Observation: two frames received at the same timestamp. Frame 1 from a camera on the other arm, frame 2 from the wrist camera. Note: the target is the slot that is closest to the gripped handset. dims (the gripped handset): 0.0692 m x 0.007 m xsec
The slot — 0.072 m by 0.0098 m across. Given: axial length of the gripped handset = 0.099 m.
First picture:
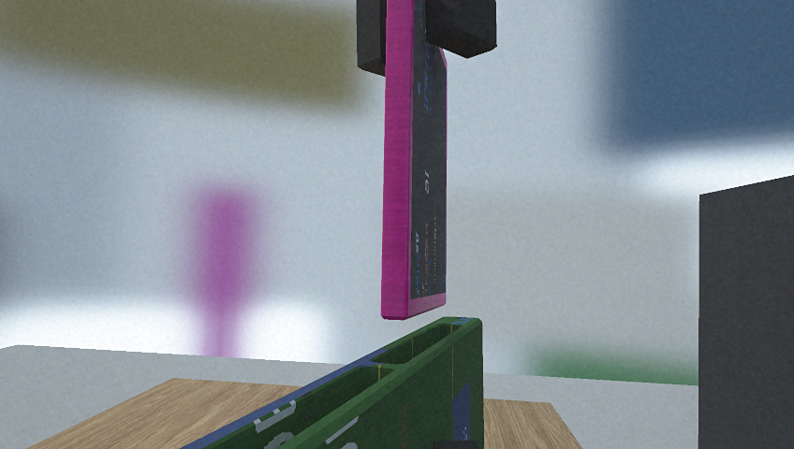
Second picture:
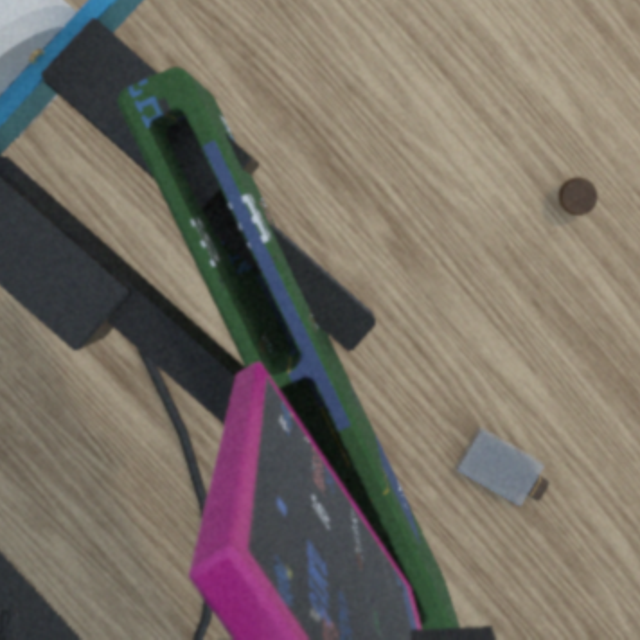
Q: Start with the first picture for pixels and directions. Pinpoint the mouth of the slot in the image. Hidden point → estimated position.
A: (425, 338)
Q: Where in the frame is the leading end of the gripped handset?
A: (420, 311)
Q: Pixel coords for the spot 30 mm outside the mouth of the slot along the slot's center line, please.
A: (424, 251)
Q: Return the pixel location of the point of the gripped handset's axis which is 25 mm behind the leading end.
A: (421, 232)
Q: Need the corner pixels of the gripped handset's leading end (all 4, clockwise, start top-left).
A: (384, 319), (430, 305), (443, 305), (404, 320)
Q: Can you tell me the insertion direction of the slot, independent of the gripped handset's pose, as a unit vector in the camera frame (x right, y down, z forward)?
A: [0.00, 1.00, -0.05]
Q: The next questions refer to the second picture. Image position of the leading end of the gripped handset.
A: (324, 483)
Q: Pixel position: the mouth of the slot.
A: (353, 507)
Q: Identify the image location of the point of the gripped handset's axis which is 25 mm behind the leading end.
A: (328, 528)
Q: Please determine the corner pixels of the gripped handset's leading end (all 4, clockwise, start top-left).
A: (239, 376), (257, 364), (406, 587), (389, 598)
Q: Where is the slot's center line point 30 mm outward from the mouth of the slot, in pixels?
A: (358, 555)
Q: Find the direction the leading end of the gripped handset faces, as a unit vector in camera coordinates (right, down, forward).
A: [-0.10, -0.08, 0.99]
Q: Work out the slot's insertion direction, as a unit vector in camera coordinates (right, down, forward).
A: [-0.07, -0.02, 1.00]
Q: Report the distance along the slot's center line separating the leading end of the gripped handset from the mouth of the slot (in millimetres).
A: 11.1
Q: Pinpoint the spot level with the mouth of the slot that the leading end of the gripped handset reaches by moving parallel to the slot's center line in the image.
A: (324, 469)
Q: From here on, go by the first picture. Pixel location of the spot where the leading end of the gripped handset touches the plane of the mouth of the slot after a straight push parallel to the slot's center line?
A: (420, 346)
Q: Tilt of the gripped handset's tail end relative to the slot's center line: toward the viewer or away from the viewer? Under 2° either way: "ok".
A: Away
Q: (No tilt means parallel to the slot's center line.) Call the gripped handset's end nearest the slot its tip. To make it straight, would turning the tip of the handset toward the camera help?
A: No
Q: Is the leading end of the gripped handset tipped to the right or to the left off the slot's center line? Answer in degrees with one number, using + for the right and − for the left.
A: -1.0
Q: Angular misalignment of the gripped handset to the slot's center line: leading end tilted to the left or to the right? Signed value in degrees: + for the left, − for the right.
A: 1.0
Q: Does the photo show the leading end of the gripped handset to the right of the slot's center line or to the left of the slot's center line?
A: Left
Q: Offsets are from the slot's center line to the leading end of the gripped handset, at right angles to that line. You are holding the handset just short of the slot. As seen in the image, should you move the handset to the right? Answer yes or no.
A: Yes
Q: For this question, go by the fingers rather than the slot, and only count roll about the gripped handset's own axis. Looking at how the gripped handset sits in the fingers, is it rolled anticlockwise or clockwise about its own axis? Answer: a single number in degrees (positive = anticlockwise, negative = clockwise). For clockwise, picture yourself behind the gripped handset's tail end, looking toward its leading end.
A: 30.9
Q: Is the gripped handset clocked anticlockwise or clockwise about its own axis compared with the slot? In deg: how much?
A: 7.2° anticlockwise
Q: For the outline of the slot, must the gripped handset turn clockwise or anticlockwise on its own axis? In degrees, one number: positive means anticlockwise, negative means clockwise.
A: -7.2
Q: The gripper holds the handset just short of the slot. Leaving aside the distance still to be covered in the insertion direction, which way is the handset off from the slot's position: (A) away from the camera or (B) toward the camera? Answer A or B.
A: B
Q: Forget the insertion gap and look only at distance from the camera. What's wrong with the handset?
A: Too close to the camera.
